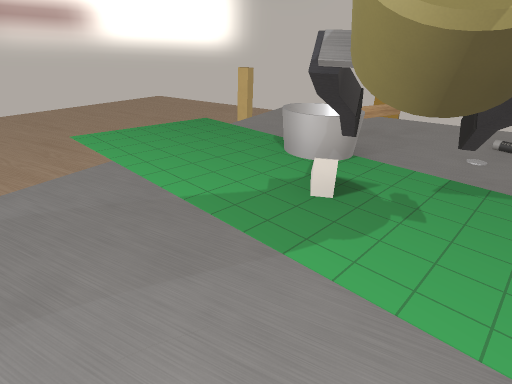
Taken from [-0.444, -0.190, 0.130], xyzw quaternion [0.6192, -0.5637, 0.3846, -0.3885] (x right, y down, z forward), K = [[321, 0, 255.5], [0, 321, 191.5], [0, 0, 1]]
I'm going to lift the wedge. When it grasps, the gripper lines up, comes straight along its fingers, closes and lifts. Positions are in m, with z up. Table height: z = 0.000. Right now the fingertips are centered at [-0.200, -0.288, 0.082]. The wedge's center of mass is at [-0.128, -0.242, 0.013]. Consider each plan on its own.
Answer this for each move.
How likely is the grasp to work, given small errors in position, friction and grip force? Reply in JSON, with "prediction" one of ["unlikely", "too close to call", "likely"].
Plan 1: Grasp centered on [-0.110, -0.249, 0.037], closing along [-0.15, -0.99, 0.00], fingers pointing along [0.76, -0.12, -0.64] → {"prediction": "unlikely"}
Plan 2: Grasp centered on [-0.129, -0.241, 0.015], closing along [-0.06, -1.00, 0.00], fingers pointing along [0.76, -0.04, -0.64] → {"prediction": "likely"}
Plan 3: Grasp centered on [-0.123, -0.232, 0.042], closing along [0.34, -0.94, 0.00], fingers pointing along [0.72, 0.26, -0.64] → {"prediction": "unlikely"}
